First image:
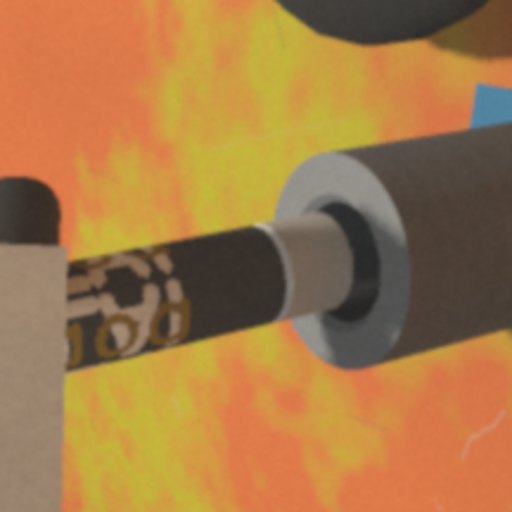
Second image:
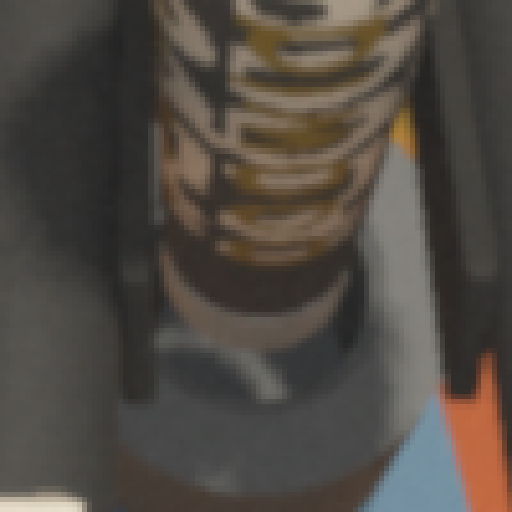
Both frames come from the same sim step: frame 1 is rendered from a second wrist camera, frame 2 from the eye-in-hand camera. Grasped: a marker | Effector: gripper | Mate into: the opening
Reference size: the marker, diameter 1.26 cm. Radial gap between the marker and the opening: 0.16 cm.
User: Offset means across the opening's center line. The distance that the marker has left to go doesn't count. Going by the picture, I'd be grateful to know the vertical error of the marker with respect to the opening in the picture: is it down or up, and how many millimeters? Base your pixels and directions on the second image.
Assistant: Up, 1.3 mm
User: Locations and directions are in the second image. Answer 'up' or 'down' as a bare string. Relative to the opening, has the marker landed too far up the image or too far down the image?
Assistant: up
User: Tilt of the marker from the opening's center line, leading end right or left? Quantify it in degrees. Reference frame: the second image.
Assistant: 0 degrees
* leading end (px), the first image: (327, 260)
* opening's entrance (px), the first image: (334, 264)
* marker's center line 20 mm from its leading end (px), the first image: (195, 289)
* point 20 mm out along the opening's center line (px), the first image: (201, 293)
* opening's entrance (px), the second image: (254, 281)
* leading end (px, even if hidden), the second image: (254, 262)
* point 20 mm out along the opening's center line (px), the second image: (266, 198)
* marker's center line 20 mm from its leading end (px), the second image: (265, 178)
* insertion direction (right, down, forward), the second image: [0.00, 0.42, 0.91]
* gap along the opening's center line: 0.2 mm
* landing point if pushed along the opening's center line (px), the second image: (254, 263)
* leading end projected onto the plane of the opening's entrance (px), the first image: (328, 259)
